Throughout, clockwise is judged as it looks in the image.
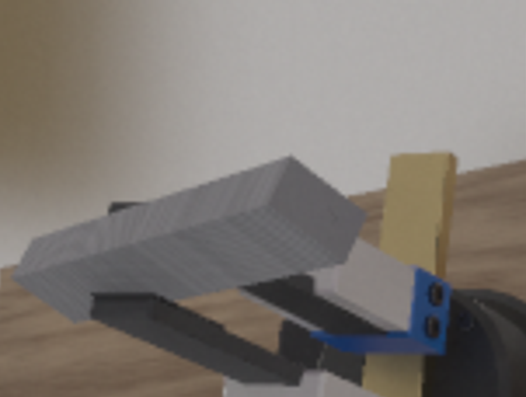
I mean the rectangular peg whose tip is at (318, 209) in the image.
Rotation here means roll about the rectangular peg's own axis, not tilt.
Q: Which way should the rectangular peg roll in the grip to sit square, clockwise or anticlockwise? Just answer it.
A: Anticlockwise
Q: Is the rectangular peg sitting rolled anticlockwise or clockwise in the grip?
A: Clockwise
